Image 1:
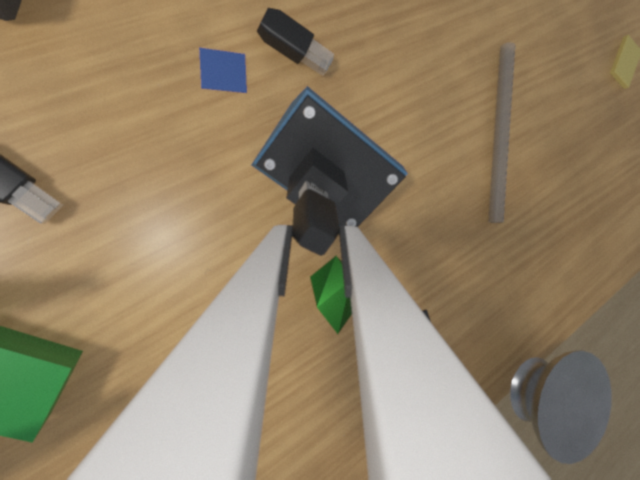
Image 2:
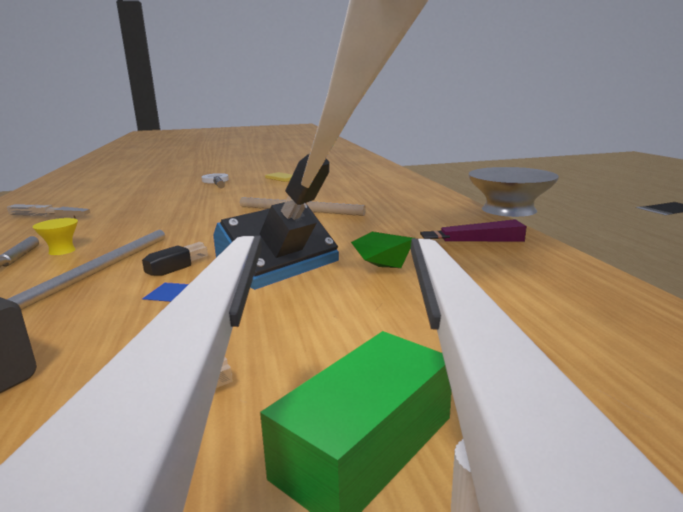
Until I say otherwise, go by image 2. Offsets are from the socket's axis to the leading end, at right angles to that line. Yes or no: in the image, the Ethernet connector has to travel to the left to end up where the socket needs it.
No
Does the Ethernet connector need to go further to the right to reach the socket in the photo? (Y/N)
Y
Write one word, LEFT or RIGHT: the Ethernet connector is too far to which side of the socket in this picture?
LEFT
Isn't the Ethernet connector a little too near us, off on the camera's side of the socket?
Yes
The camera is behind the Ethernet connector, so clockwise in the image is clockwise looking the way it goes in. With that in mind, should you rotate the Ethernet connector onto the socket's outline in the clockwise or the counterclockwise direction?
Rotate it in the clockwise direction.
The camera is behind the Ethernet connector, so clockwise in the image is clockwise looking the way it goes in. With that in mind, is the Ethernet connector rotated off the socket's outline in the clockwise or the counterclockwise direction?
It's rotated off in the counterclockwise direction.
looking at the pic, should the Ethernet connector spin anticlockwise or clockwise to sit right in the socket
clockwise
